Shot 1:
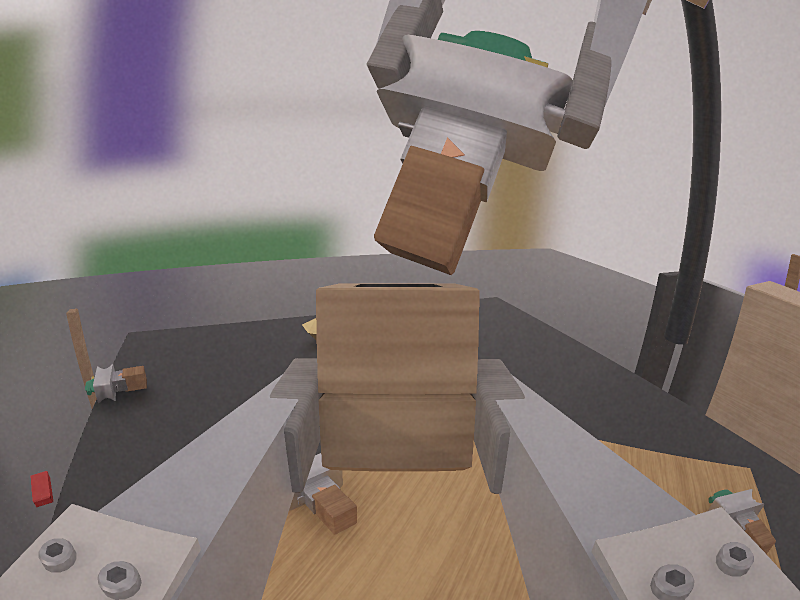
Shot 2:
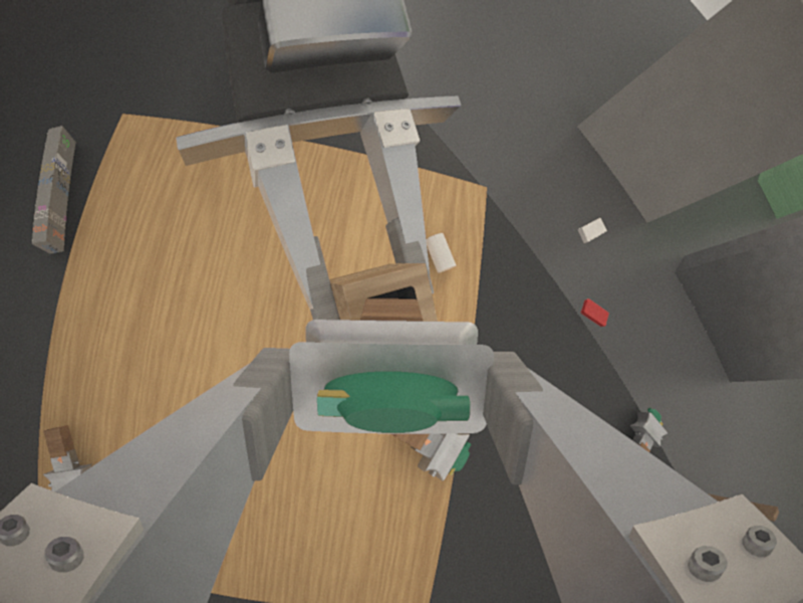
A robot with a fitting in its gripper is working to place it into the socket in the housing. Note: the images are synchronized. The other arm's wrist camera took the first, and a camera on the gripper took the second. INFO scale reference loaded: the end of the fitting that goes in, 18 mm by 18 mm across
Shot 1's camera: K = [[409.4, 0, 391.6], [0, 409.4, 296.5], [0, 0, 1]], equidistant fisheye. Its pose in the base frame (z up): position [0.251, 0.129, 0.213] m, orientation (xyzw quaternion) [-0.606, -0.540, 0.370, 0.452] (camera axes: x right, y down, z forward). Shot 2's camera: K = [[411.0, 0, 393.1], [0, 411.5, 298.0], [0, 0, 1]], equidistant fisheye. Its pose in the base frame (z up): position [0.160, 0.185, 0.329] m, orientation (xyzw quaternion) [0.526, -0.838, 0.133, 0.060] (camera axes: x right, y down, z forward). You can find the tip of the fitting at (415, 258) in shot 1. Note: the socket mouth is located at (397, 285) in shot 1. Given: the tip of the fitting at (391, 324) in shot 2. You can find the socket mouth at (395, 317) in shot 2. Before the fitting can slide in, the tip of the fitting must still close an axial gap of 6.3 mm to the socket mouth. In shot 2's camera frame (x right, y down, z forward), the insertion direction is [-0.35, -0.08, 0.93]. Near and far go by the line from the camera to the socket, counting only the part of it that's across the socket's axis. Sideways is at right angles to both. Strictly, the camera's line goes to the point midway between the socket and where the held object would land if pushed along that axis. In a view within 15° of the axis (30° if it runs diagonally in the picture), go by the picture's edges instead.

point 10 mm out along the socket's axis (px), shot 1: (397, 243)
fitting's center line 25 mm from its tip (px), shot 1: (451, 165)
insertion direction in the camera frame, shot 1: [0.00, 1.00, 0.06]
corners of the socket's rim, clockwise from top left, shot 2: (364, 298), (414, 284), (424, 335), (376, 351)
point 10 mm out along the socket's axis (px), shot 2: (405, 321)
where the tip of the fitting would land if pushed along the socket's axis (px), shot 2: (385, 321)
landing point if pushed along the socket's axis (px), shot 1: (415, 285)
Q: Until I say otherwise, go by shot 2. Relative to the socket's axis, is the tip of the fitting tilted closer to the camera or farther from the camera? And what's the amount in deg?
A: 16 degrees farther
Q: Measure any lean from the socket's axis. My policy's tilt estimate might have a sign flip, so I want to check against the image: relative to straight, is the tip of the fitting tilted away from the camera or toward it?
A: The tip is tilted away from the camera.
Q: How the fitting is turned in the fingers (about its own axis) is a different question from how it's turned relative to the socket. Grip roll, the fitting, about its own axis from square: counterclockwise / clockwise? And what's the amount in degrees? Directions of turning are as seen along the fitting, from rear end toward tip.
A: 0 degrees
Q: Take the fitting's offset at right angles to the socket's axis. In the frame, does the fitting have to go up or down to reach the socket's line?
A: It has to go up in the frame.
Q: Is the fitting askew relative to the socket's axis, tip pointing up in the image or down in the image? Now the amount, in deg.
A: 15 degrees up
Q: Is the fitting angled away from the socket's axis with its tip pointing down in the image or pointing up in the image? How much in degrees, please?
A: 15 degrees up
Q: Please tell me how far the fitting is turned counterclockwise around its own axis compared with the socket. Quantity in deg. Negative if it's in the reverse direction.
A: -13
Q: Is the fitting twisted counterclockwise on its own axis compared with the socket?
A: no
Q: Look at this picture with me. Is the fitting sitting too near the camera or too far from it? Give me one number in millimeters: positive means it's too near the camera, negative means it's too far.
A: +3 mm
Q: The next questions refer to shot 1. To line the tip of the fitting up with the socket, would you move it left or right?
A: left
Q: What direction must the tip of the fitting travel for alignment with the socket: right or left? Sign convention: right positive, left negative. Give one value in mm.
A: -4
